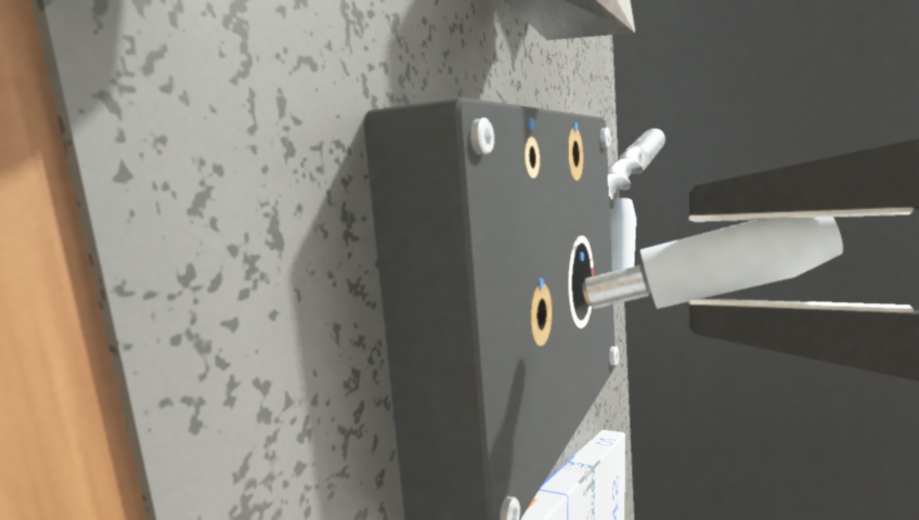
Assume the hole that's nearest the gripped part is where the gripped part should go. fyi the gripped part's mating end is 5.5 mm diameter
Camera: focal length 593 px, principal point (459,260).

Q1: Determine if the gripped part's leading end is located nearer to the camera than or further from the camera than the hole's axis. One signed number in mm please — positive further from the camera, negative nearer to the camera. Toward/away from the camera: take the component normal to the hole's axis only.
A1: -3

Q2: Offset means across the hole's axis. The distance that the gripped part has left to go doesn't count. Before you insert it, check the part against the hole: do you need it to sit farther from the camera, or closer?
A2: Farther

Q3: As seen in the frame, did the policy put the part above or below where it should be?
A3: Above

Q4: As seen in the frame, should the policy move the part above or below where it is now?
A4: Below

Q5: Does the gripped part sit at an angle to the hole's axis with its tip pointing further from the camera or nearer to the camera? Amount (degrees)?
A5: nearer, 6°

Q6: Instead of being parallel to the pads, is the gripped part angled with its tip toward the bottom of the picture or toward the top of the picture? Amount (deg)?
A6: down, 15°

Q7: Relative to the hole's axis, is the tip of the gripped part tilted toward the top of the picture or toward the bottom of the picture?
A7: down
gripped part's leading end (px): (585,294)
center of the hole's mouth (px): (541,314)
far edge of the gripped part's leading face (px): (587,295)
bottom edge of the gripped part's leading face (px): (588,305)
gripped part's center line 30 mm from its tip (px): (770,249)
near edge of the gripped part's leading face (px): (583,294)
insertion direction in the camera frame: [-0.89, 0.00, 0.45]
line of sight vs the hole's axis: 71°

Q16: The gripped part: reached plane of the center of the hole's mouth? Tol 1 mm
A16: no
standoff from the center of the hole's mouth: 9 mm
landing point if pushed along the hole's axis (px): (537,293)
